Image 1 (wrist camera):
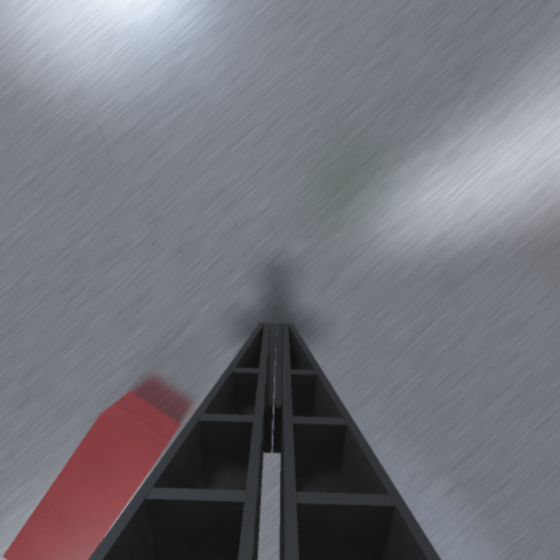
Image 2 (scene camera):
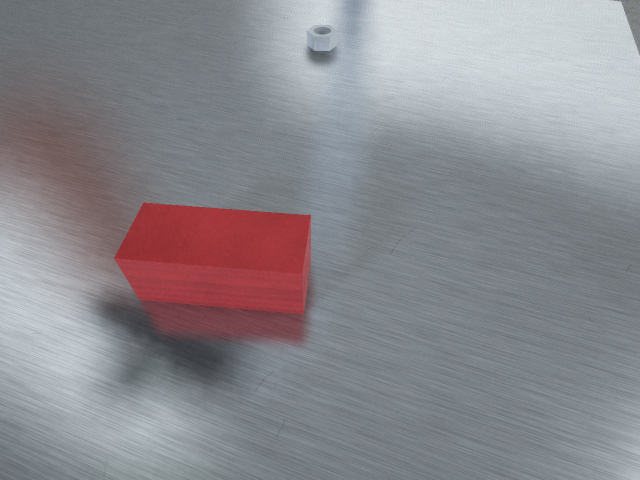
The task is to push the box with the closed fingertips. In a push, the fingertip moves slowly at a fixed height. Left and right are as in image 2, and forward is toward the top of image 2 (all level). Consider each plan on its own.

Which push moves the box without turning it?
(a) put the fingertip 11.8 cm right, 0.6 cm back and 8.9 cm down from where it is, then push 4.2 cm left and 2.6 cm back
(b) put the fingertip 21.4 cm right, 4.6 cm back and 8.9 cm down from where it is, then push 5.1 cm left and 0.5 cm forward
(b)

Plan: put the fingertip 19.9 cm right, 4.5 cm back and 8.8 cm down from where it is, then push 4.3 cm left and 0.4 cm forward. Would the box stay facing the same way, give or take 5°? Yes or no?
Yes

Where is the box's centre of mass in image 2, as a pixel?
[223, 258]

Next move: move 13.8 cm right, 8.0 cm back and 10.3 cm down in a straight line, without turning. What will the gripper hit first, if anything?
The box

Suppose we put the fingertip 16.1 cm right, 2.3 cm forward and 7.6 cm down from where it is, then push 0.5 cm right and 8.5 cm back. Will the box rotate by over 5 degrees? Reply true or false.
true

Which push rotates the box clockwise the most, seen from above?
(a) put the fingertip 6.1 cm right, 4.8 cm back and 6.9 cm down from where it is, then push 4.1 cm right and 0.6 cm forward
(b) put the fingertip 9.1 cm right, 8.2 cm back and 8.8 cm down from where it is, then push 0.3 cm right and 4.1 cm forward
(b)

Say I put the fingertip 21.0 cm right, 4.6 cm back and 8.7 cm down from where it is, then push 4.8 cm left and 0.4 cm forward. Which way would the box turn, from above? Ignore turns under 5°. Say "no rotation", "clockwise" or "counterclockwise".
no rotation

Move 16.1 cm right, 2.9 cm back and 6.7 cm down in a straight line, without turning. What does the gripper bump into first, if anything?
The box

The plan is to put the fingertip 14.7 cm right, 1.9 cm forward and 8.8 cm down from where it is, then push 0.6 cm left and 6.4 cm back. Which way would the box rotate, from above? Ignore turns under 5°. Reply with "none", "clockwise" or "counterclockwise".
clockwise

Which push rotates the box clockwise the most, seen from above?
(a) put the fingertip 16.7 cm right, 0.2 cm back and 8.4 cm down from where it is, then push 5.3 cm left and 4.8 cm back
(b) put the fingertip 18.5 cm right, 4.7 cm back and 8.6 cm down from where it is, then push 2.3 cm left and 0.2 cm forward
(a)
